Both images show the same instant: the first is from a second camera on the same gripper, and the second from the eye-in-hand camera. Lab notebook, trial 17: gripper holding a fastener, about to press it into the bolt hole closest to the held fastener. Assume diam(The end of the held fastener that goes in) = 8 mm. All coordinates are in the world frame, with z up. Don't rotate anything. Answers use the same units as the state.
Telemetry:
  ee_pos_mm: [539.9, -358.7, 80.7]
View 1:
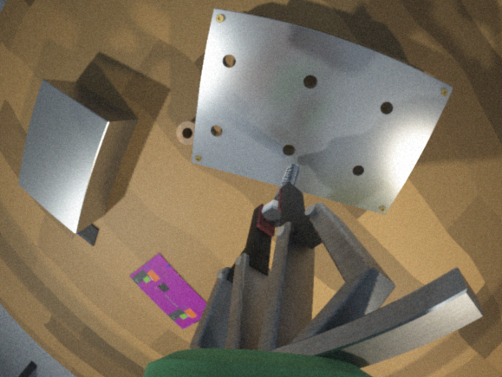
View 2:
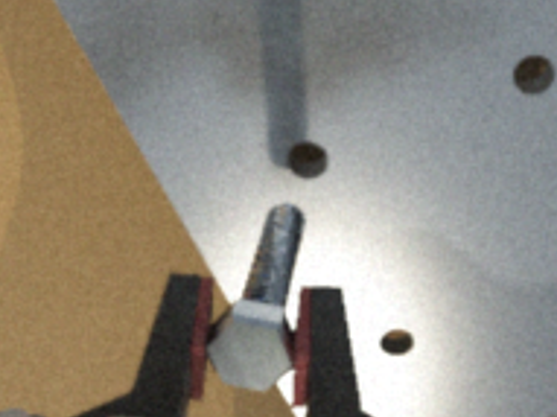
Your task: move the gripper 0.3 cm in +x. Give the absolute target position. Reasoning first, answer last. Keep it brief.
Now at [539.9, -358.7, 80.7]
Move by [3.0, 0.0, 0.0]
x: 539.9 + 3.0 = 542.9
y: -358.7 + 0.0 = -358.7
z: 80.7 + 0.0 = 80.7
Final answer: [542.9, -358.7, 80.7]
